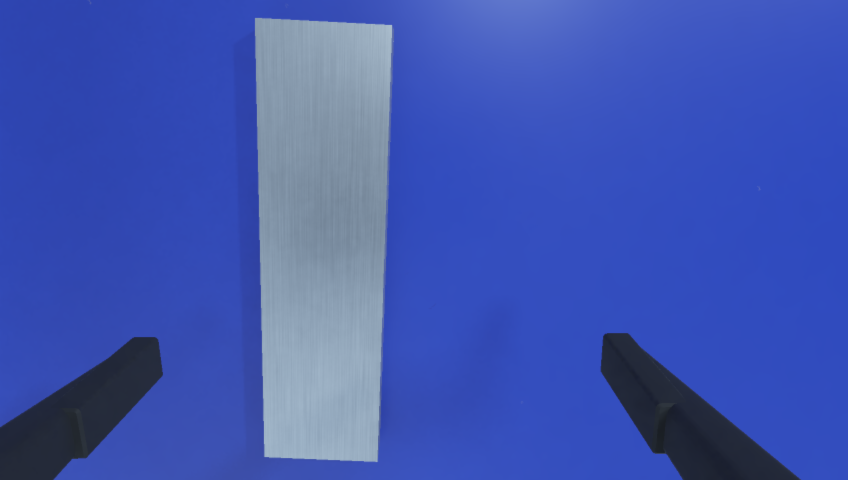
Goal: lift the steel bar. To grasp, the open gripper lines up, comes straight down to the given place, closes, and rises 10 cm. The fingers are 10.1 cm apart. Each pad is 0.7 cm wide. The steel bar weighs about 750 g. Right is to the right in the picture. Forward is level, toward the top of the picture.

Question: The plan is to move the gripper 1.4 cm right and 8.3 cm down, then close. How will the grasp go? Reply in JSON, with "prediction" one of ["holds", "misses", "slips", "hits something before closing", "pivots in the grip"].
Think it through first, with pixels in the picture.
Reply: Open fingertips: [299, 257] and [571, 255]
Their height above the table: 0.8 cm
Way in: a finger hits the steel bar at [280, 249].
Answer: {"prediction": "hits something before closing"}

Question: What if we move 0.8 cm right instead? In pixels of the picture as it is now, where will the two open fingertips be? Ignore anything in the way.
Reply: [196, 356] and [635, 352]

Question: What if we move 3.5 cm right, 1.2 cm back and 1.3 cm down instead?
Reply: [324, 377] and [715, 373]

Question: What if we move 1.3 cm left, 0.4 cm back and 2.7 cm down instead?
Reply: [158, 326] and [523, 323]

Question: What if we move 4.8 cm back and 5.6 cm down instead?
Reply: [249, 412] and [541, 410]
